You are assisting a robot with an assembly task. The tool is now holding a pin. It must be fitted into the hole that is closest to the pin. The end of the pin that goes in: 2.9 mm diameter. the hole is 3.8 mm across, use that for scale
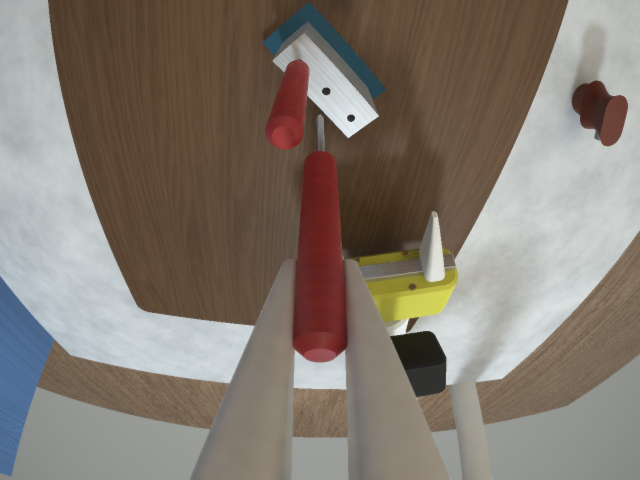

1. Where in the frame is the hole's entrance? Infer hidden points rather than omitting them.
(326, 91)

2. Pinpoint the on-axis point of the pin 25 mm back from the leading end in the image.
(319, 144)

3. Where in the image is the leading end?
(319, 114)

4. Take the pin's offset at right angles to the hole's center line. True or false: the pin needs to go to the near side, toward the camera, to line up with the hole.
True

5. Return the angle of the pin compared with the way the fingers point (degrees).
0.1

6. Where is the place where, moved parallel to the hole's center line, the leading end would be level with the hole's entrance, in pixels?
(319, 95)

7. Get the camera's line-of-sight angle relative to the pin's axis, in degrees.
22.9

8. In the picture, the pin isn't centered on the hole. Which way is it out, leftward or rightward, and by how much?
Leftward, 2.8 mm

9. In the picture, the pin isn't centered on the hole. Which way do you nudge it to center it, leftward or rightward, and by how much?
Rightward, 2.8 mm
